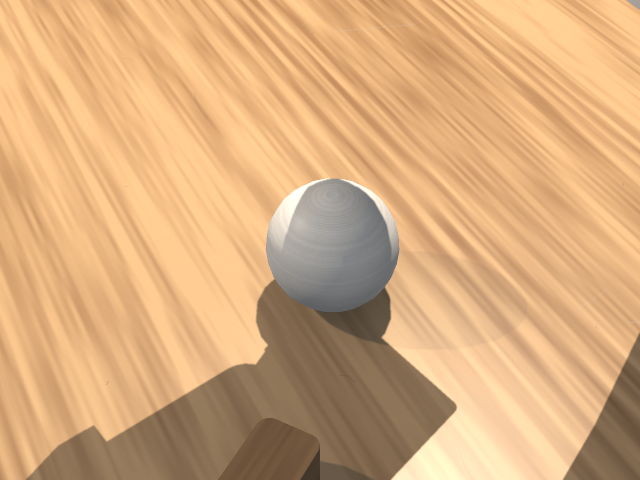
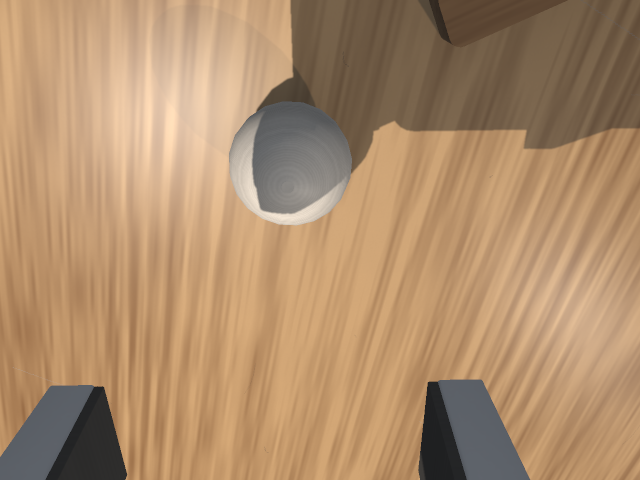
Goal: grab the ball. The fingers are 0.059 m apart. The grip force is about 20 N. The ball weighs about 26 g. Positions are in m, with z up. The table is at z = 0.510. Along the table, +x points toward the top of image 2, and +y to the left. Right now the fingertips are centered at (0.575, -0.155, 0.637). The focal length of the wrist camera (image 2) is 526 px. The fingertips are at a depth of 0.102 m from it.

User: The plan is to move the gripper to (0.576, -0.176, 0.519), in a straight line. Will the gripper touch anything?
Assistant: Yes

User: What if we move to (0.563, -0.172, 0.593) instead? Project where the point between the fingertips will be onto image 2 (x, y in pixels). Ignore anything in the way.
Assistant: (344, 337)
